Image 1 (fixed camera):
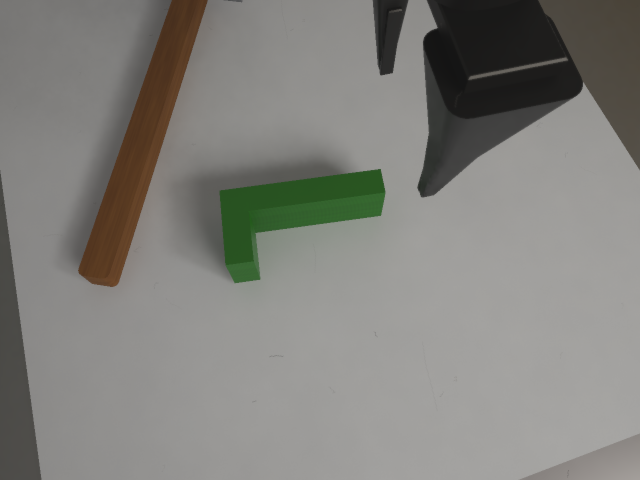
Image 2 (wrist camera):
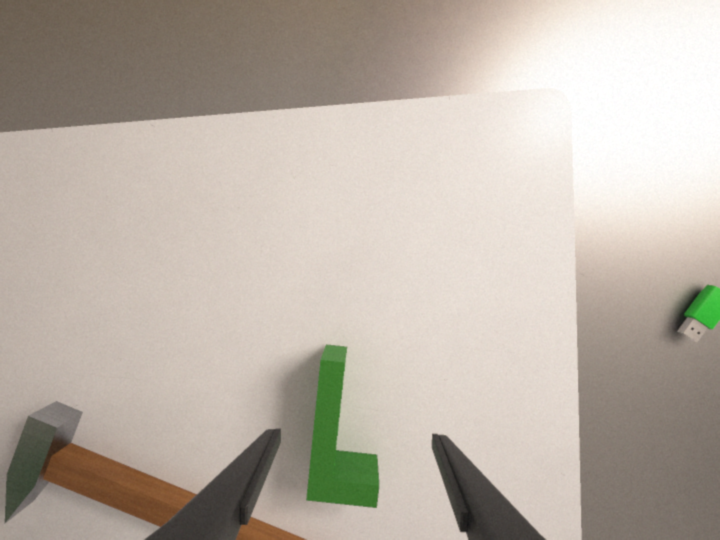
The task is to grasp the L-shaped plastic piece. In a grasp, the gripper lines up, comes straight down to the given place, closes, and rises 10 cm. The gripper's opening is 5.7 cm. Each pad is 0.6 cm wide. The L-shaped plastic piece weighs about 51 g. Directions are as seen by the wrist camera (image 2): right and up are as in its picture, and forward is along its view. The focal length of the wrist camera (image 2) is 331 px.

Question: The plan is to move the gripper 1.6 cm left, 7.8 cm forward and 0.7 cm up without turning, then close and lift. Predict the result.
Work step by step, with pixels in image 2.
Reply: Open fingertips: (285, 360) and (378, 363)
Their height above the table: 2.8 cm
Way in: clear.
The fingers overlap it by 0.3 cm from their tips.
Width at the pads: 1.5 cm
Once gripped, the pads press on it head-on.
Weight: about 51 g
Center of mass: (334, 433), 5.4 cm horizontally from the middle of where it's gripped
The pads can hold that.
Answer: It's held firmly, and lifts cleanly.

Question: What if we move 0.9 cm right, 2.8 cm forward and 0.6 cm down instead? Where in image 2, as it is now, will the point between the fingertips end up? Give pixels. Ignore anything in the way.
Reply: (376, 419)

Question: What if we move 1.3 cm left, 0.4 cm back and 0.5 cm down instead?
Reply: (320, 455)

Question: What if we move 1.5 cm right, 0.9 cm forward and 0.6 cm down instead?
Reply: (393, 440)

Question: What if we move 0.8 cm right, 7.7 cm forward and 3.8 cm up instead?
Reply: (371, 312)
